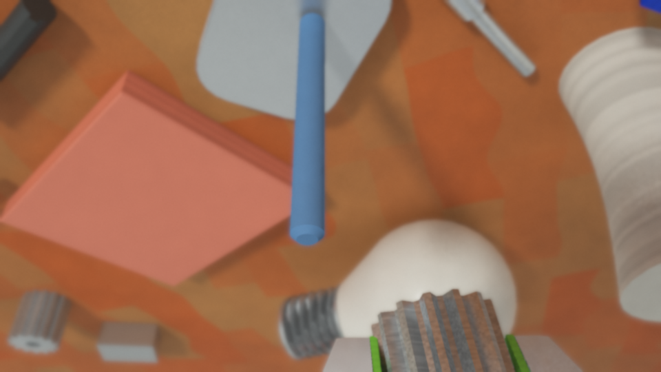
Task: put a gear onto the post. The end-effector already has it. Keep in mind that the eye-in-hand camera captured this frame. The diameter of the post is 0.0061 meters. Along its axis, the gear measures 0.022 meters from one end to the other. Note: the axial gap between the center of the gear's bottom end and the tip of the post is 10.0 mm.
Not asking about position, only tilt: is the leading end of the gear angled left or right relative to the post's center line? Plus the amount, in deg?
left, 7°
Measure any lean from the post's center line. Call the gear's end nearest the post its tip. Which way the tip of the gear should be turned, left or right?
It should be turned to the right.
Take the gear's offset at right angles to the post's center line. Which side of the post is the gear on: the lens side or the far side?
the far side
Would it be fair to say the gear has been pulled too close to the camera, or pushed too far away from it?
pushed
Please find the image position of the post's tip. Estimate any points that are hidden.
[307, 239]
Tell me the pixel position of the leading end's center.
[431, 318]
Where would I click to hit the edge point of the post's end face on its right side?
[318, 239]
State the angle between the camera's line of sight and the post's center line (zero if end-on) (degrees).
58°
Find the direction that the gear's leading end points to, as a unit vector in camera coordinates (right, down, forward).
[-0.13, -0.79, 0.60]
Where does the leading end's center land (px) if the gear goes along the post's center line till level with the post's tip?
[425, 268]
